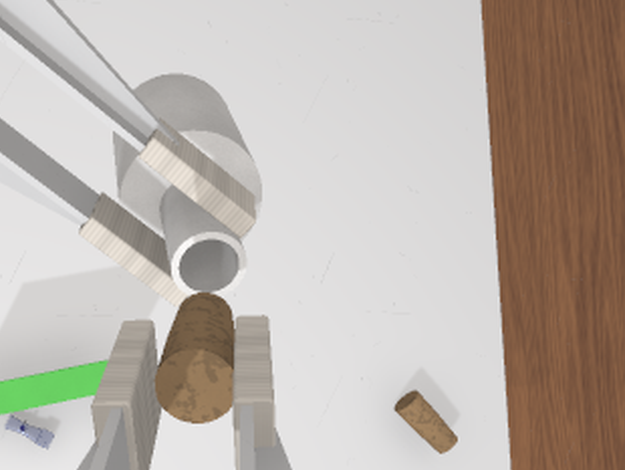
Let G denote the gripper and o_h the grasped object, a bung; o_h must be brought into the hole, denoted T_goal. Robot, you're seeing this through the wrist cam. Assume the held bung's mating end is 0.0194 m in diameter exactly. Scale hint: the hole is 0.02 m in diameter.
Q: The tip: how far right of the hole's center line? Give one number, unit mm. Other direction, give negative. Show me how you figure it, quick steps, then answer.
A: Tip at (204,318), hole at (209,266)
Gap along the axis ≈ 29.3 mm
Pushed straight in, it lands at (192,269)
Its miss has a component of 16.4 px left
Scale that way ≈ 3.07 px/mm
Offset = 16.4 / 3.07 = 5.3 mm
So: -5.3
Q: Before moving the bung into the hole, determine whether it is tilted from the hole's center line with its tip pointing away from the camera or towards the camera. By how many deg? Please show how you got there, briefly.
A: Tip at (204,318)
30 mm back along its center line: (199,363)
If it were straight, that would be at (219,381)
The difference has a component of 20.1 px towards the camera
At about 2.98 px/mm, that's 20.1 / 2.98 = 6.7 mm
Its tail end leans asin(6.7 / 30) = 13° that way, so its tip points away from the camera
So: 13 degrees away
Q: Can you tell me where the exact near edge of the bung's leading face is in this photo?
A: (198,292)
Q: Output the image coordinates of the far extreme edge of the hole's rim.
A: (215,291)
